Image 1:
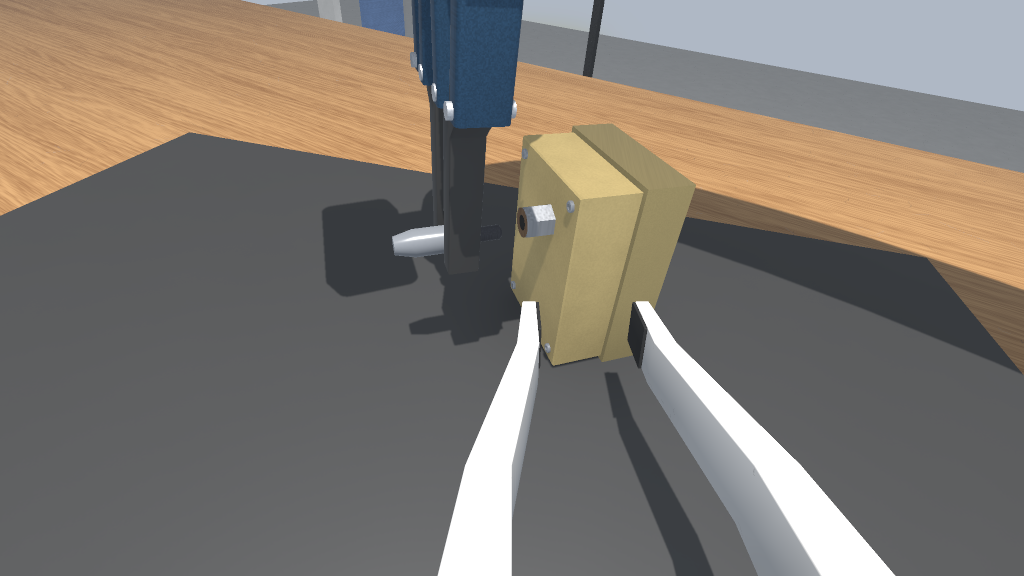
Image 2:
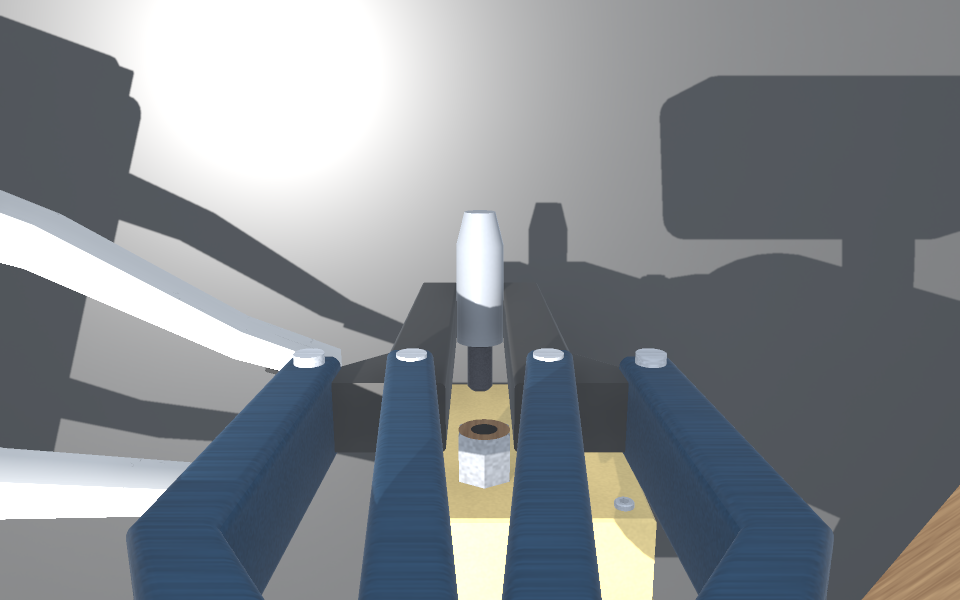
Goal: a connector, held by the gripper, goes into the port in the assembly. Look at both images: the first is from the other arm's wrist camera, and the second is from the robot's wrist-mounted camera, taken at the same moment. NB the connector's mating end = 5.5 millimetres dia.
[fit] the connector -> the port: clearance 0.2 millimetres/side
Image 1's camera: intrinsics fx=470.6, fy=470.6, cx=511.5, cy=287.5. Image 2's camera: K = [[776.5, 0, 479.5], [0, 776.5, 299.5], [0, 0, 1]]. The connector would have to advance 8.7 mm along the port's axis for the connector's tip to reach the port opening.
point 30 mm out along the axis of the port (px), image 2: (484, 296)
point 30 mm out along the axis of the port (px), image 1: (442, 232)
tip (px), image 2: (480, 388)
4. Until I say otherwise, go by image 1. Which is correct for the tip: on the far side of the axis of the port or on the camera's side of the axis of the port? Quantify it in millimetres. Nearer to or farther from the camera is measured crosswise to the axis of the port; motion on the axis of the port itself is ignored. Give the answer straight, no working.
0.4 mm to the far side
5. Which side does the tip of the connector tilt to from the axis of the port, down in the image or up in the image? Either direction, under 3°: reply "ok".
ok
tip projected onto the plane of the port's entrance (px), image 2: (480, 425)
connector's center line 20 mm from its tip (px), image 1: (447, 238)
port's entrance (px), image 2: (484, 429)
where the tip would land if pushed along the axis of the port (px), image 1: (522, 228)
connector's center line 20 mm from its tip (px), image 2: (479, 300)
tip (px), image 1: (500, 231)
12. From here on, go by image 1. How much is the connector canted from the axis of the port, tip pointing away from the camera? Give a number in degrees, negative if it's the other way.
0
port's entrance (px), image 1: (522, 222)
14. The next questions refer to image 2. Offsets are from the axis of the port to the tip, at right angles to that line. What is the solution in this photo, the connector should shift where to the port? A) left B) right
B
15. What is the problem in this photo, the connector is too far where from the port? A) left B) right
A
